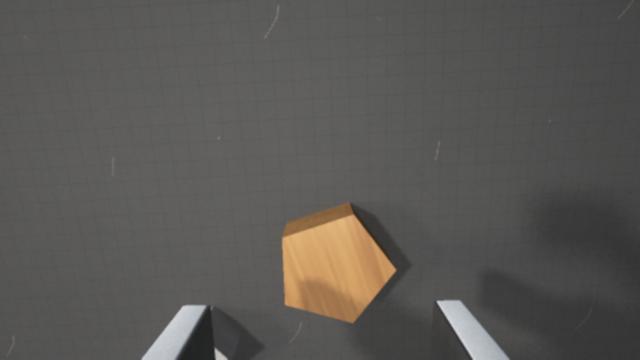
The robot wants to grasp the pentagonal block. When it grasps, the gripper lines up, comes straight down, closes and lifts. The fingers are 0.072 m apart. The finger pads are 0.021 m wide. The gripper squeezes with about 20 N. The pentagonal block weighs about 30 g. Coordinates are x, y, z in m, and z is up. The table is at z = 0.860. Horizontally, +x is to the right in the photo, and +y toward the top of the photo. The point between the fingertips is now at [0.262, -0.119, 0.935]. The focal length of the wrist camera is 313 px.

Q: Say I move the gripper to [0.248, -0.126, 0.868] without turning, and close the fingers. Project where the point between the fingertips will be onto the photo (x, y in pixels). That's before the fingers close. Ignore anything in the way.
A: [296, 257]

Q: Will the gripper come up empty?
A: Yes
